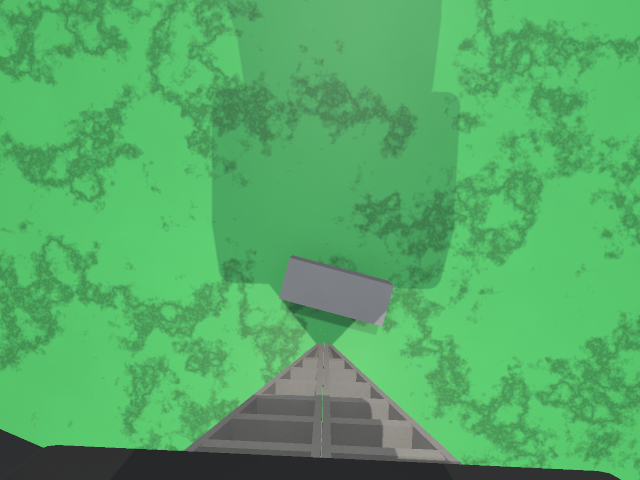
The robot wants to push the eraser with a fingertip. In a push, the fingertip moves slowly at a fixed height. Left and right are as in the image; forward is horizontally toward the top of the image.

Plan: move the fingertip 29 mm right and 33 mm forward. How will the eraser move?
It slides, and turns counterclockwise by about 40° (seen from above).

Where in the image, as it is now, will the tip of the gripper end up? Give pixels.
[382, 285]
